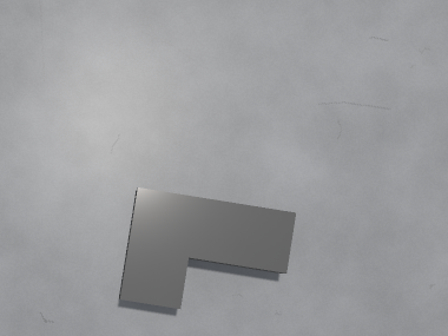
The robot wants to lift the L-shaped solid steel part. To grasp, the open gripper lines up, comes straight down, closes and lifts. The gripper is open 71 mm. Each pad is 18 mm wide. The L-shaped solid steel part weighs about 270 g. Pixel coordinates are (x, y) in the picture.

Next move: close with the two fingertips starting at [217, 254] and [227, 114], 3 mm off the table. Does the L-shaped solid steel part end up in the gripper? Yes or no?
No
